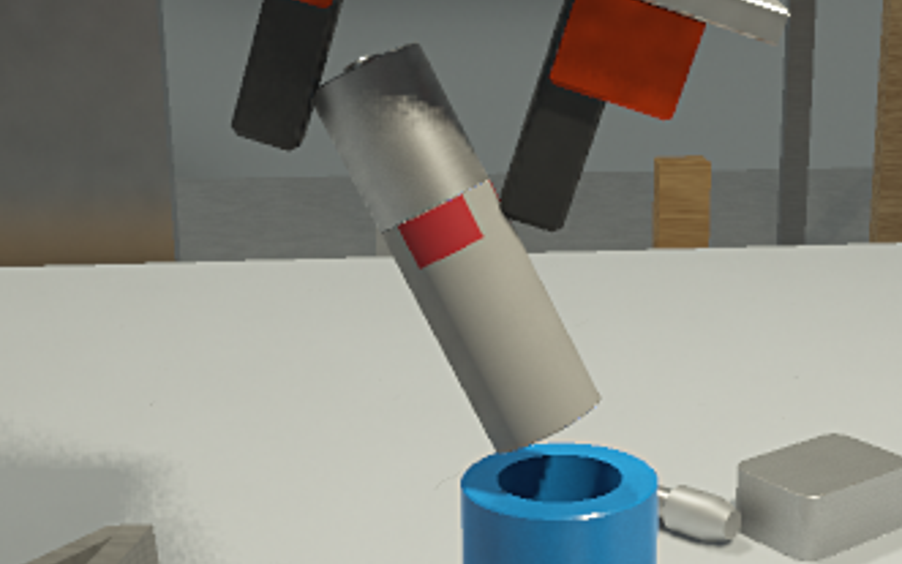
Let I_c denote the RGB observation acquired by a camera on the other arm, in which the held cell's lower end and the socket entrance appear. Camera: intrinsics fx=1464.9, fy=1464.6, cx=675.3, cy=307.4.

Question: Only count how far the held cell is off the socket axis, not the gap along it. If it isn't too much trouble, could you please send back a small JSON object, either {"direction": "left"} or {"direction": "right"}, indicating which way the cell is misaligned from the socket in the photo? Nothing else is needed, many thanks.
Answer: {"direction": "left"}

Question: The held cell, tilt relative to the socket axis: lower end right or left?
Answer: Right

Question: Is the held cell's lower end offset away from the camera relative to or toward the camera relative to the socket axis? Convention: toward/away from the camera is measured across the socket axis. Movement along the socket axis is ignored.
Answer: Toward

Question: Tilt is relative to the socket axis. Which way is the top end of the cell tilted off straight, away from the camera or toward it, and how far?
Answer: Away from the camera, 9 degrees
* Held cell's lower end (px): [549, 425]
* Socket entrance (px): [559, 477]
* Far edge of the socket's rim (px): [559, 454]
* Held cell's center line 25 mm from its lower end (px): [484, 301]
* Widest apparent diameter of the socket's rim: 125 px
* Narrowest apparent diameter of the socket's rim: 48 px
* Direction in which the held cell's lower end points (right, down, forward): [0.44, 0.89, 0.15]
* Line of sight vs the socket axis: 68 degrees
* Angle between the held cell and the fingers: 47 degrees
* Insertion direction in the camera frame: [-0.02, 0.96, 0.27]
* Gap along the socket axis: 10.9 mm
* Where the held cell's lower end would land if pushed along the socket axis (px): [549, 482]
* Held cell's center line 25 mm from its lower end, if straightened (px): [548, 290]
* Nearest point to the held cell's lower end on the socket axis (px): [559, 421]
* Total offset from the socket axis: 3.0 mm
